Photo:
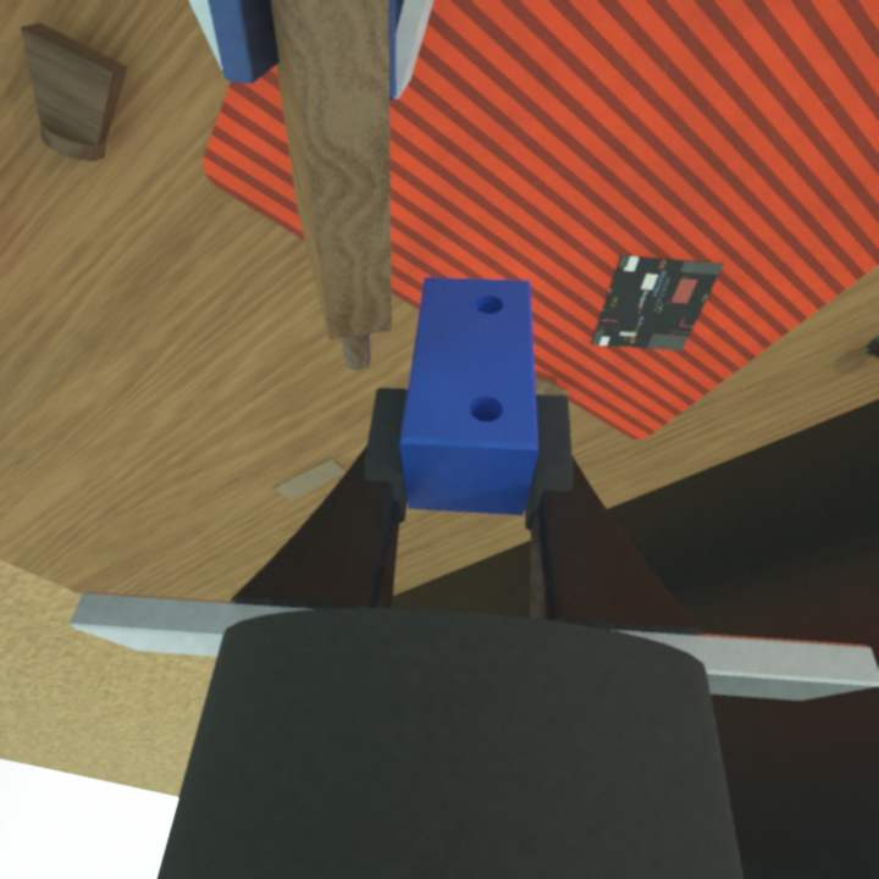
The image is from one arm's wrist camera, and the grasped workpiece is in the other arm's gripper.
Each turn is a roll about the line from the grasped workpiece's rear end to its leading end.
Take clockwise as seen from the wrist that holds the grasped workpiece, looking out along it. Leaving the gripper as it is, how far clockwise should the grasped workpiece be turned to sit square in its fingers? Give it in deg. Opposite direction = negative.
+25
